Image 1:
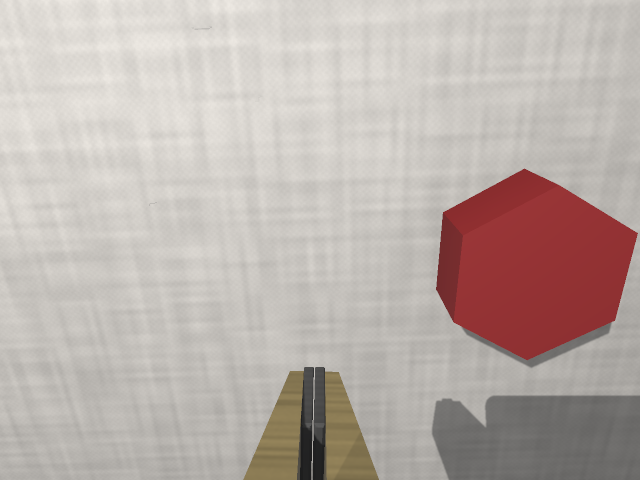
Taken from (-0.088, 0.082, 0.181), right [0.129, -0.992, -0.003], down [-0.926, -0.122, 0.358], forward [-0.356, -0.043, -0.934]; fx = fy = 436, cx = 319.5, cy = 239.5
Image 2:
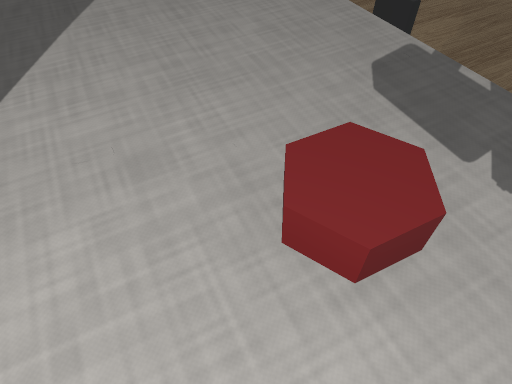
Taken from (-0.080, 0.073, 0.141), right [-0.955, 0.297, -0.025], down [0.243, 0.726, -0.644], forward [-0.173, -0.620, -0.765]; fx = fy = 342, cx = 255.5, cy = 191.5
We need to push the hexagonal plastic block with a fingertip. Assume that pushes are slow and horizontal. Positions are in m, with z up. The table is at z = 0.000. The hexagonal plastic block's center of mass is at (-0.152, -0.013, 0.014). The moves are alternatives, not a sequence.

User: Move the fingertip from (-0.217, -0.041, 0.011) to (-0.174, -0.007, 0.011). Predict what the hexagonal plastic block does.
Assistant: It slides, and turns clockwise by about 25° (seen from above).

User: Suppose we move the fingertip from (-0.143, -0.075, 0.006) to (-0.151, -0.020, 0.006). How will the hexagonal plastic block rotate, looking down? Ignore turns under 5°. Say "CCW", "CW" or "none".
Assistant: none

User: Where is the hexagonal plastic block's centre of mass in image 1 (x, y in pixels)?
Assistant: (525, 264)

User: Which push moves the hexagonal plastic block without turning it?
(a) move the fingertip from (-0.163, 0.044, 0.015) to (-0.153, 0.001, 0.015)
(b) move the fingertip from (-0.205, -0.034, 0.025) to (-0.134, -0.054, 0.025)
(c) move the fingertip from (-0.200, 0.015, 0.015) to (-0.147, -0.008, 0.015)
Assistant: (a)

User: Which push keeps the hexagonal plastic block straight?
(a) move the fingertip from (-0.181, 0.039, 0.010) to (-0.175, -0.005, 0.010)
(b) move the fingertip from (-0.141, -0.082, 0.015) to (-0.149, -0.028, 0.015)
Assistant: (b)

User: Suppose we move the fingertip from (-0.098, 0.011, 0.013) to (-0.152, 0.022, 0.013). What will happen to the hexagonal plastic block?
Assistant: It slides, and turns counterclockwise by about 30° (seen from above).

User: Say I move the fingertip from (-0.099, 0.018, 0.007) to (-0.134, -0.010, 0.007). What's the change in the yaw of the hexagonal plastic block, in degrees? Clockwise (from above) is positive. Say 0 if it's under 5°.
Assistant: 16

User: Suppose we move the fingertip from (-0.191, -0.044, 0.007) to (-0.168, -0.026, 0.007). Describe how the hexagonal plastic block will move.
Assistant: It slides along with almost no turn.

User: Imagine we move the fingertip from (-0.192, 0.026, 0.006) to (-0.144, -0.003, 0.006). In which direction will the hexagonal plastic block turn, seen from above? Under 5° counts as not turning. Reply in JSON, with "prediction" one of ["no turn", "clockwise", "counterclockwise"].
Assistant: {"prediction": "clockwise"}
